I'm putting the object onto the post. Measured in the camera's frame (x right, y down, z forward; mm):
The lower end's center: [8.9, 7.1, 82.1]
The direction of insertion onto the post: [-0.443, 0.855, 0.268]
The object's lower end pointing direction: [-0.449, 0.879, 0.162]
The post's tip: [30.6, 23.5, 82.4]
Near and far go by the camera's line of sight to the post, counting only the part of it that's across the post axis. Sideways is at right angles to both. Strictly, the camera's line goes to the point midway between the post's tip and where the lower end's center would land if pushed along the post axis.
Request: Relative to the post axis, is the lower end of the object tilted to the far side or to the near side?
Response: near side
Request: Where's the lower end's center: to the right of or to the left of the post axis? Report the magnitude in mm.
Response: left, 25.9 mm
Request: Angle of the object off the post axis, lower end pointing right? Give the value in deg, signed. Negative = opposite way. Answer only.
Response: 2
